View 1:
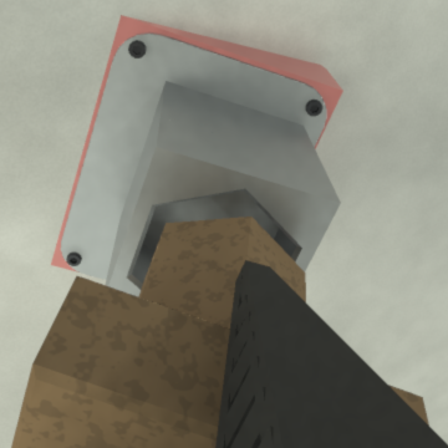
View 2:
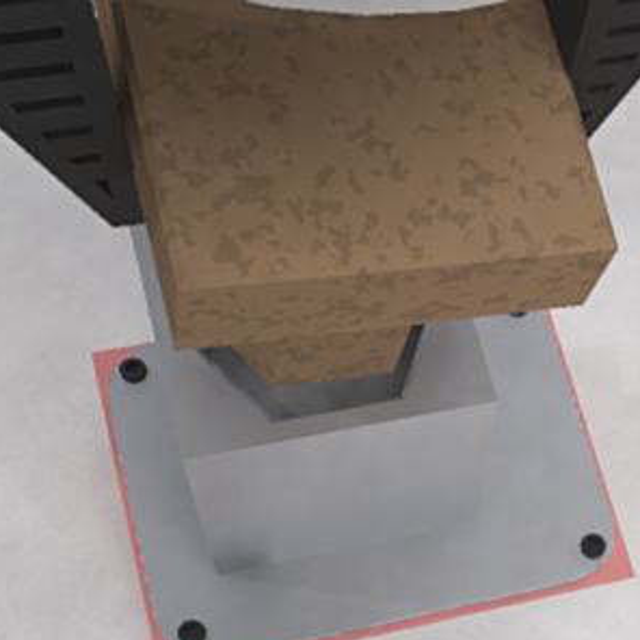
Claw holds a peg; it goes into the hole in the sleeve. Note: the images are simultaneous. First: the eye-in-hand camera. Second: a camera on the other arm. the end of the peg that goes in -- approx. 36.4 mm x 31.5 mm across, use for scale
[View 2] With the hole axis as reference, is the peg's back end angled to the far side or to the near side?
Near side
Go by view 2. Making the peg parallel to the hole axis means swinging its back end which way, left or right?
Left
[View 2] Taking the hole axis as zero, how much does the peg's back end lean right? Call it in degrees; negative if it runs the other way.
9
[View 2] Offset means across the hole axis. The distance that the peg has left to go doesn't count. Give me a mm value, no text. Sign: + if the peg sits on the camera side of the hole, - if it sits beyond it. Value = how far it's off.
-2
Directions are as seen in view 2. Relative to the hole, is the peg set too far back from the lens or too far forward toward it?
Too far back from the lens, 2 mm.
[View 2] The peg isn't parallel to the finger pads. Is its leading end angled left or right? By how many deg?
Left, 7°
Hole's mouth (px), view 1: [213, 262]
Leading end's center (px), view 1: [221, 277]
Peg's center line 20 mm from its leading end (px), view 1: [209, 351]
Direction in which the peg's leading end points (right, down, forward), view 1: [0.14, -0.49, 0.86]
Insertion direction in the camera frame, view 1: [-0.02, -0.42, 0.91]
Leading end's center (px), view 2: [308, 282]
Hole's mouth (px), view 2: [312, 309]
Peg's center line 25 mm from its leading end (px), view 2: [329, 191]
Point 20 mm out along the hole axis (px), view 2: [306, 228]
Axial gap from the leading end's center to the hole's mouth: 5 mm
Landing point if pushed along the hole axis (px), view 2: [309, 299]
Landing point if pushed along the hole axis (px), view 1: [220, 264]
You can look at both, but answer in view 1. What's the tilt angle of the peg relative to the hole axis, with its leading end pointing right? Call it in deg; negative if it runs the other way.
10
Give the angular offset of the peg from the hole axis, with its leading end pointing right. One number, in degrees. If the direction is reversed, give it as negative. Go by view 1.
10
